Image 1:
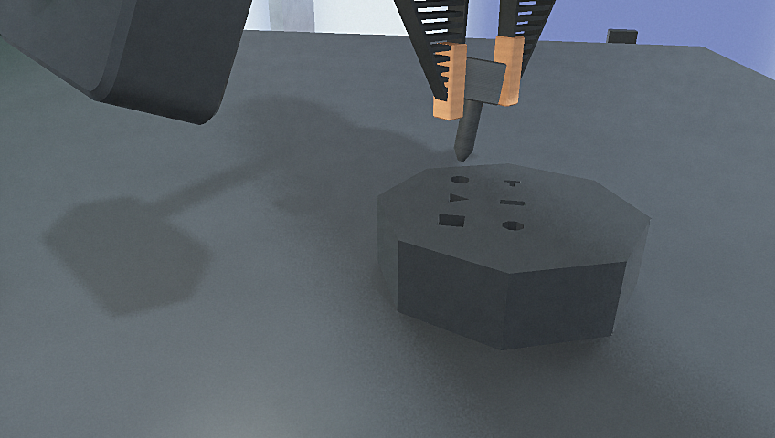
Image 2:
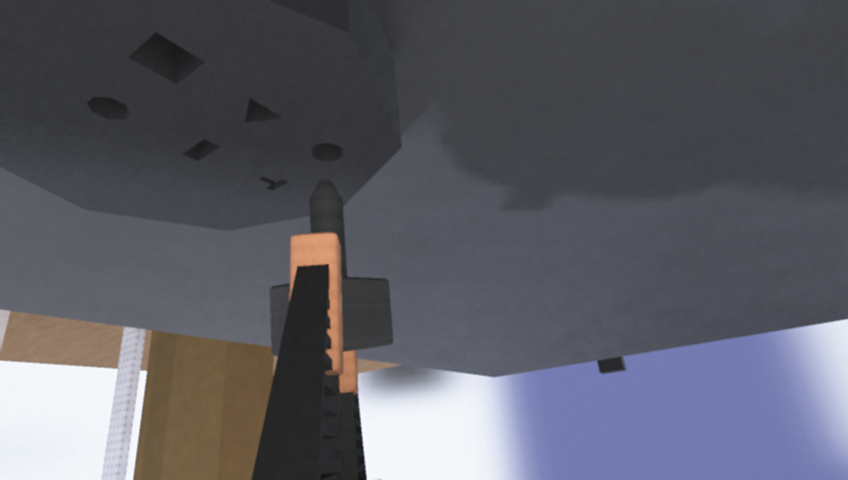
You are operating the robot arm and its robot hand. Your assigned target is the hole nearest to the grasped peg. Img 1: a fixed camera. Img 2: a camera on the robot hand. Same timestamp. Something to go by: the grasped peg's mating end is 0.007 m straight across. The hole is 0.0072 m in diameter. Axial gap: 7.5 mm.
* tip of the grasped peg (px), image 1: [460, 160]
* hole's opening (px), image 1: [459, 179]
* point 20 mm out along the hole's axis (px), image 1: [463, 126]
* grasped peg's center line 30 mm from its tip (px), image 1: [478, 76]
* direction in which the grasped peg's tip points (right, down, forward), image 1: [-0.17, 0.95, 0.25]
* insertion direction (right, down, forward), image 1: [-0.01, 0.91, 0.41]
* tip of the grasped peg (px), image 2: [324, 180]
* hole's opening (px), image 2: [327, 152]
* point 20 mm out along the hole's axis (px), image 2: [328, 235]
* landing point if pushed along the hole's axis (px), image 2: [324, 150]
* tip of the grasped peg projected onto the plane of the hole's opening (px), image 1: [459, 180]
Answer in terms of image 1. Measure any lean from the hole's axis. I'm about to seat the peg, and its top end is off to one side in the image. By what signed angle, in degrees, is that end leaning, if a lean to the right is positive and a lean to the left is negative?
8°
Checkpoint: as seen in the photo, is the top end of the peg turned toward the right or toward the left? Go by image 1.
right
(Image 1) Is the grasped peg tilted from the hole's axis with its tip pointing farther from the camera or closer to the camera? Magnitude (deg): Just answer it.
closer, 11°
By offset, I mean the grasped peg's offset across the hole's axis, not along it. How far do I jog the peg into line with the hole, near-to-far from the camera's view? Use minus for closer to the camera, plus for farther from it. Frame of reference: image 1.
+0.9 mm
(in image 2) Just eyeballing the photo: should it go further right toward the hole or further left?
It should go further right.
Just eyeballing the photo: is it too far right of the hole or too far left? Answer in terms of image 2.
It's too far left.
